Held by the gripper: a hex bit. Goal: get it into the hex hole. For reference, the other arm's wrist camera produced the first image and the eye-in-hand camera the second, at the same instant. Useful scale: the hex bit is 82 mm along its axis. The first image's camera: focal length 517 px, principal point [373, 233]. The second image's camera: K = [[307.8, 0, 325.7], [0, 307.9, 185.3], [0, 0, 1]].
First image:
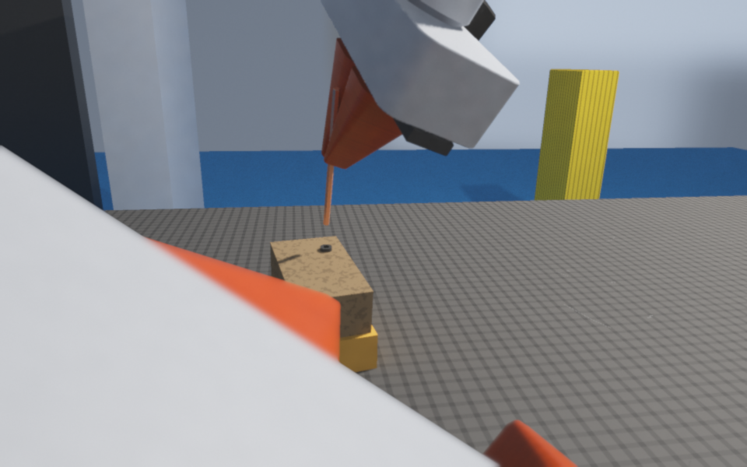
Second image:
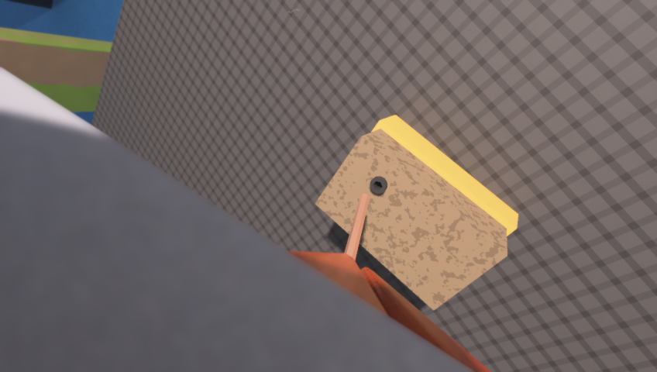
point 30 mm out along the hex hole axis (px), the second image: [346, 212]
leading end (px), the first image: [326, 223]
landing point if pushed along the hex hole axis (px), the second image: [377, 185]

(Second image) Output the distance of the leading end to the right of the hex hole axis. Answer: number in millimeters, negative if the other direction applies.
0.0
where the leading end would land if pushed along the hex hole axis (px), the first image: [325, 246]
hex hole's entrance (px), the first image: [326, 246]
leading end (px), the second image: [364, 197]

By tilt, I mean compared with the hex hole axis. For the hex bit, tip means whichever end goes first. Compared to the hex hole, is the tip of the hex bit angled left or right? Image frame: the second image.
Left.

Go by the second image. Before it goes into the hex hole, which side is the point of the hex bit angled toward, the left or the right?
It's angled toward the left.

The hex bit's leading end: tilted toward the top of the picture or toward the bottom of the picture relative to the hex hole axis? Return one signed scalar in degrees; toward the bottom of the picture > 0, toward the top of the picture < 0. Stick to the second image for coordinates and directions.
-11

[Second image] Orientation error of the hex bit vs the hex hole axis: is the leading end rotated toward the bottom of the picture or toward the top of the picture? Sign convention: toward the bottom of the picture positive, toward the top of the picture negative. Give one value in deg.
-11
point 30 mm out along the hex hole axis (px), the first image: [326, 197]

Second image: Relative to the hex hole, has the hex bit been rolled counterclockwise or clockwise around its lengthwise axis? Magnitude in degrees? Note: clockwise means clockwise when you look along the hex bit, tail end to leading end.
Can't tell exactly from this view: probably between 27 degrees clockwise and 2 degrees counterclockwise. I'd look again from closer, or from another side.
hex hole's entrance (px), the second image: [377, 185]
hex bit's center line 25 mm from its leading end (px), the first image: [329, 188]
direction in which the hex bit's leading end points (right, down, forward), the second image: [0.24, -0.49, 0.84]
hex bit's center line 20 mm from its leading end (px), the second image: [356, 230]
